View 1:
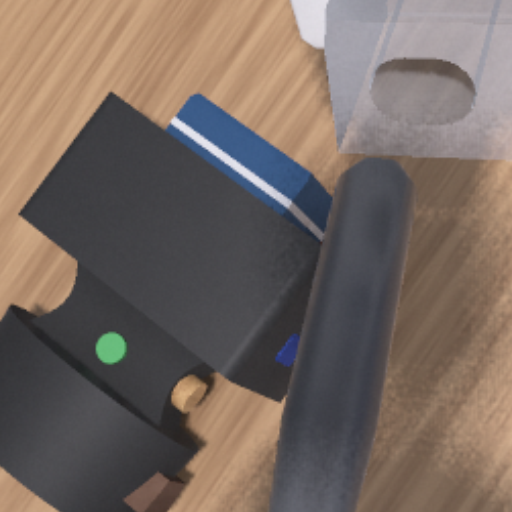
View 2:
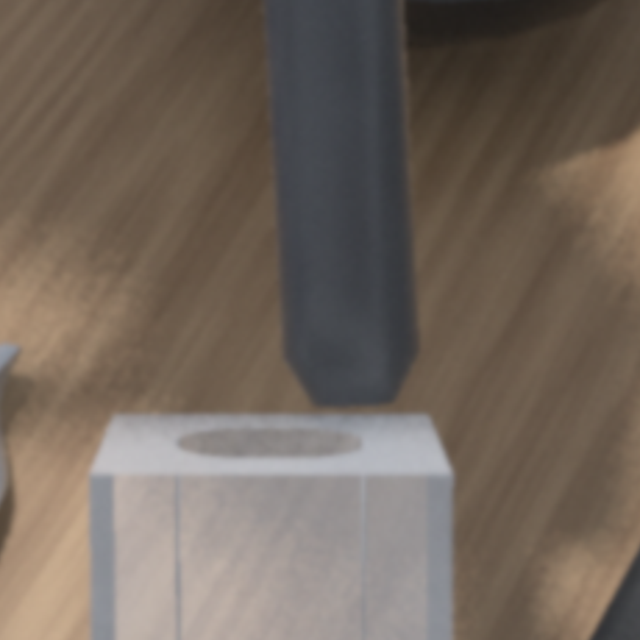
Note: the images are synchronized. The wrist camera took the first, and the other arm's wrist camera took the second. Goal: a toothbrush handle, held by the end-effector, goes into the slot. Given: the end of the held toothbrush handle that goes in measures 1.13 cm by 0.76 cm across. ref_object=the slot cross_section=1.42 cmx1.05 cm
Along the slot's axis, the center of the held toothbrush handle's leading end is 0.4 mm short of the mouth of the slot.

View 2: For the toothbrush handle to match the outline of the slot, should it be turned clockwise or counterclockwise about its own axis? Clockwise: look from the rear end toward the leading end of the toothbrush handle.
Counterclockwise
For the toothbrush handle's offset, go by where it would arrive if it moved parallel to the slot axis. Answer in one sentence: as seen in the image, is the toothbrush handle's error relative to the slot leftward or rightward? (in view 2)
Its error is rightward.
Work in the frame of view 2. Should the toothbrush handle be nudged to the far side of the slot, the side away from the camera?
No
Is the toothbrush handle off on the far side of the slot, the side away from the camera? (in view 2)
Yes
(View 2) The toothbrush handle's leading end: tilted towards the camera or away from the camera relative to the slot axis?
Towards
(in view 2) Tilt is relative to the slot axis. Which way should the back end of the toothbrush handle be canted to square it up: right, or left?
It should be canted right.
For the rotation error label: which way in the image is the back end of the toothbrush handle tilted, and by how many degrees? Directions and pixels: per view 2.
Left, 3°
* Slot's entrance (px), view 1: (422, 91)
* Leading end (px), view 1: (380, 170)
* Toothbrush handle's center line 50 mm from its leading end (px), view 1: (320, 464)
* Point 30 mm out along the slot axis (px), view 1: (377, 239)
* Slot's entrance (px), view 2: (271, 442)
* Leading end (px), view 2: (353, 403)
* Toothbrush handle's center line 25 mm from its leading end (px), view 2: (337, 95)
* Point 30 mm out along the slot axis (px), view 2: (271, 37)
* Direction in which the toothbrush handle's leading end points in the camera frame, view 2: [0.05, 1.00, 0.02]
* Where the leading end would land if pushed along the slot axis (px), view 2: (353, 408)
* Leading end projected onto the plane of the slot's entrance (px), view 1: (381, 168)
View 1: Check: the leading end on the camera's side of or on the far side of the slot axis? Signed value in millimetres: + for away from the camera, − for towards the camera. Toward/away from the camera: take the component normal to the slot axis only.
14.5
